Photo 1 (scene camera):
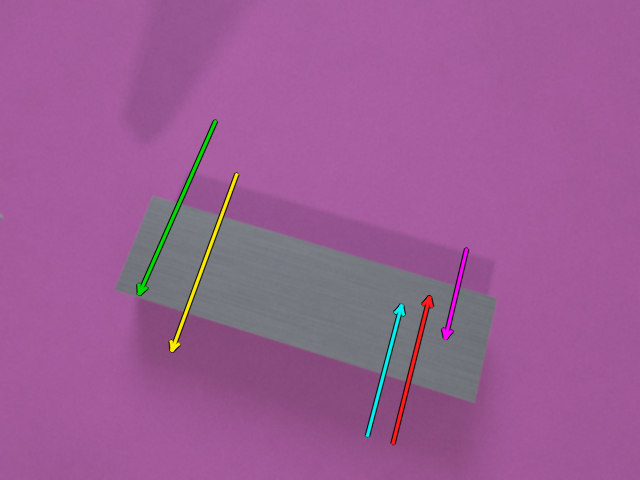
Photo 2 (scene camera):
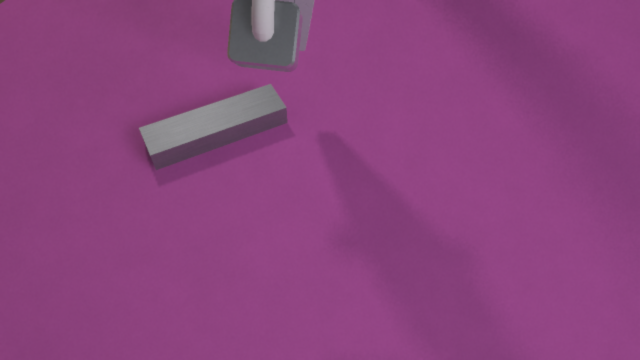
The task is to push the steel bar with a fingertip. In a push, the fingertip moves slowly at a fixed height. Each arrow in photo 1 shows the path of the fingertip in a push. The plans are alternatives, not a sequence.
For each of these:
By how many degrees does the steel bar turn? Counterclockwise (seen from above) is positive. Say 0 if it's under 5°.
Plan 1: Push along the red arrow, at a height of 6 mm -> 29
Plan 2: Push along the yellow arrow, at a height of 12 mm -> 41
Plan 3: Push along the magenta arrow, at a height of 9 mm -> -17
